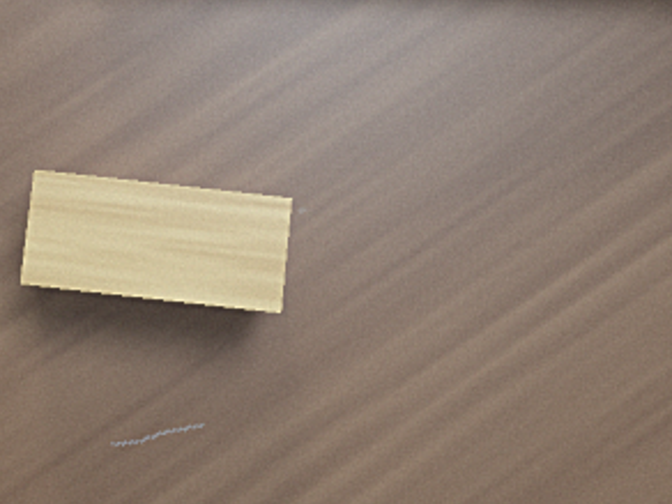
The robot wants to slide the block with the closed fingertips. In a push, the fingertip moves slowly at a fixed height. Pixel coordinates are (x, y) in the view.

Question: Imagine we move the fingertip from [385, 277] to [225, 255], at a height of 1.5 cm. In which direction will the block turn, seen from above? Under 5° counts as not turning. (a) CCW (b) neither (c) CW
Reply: b
